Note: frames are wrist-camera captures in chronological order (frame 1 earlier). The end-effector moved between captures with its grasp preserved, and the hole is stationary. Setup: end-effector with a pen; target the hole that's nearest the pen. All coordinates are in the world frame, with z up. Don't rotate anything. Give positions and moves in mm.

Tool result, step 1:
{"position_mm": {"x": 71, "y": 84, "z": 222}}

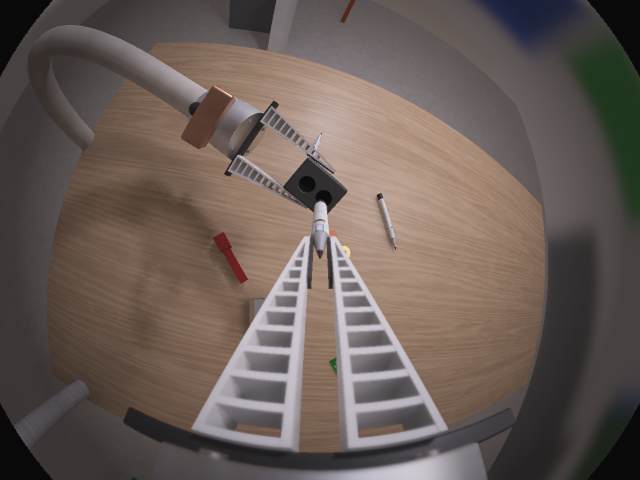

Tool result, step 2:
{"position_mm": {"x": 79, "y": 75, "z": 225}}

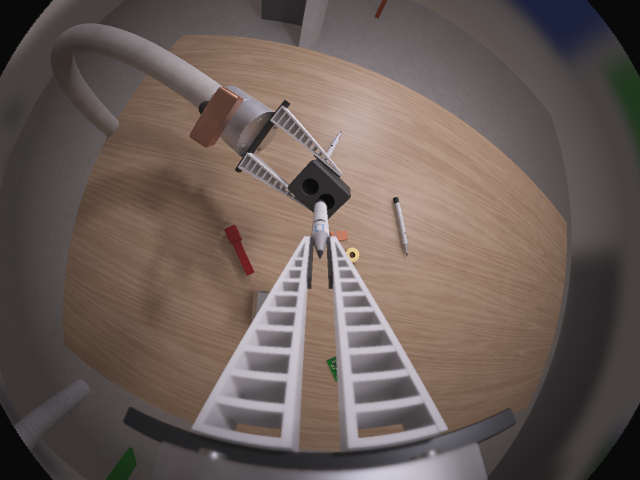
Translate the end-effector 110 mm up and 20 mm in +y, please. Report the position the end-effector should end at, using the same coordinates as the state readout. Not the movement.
{"x": 79, "y": 95, "z": 335}
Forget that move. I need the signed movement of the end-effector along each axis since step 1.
{"x": 8, "y": -9, "z": 3}
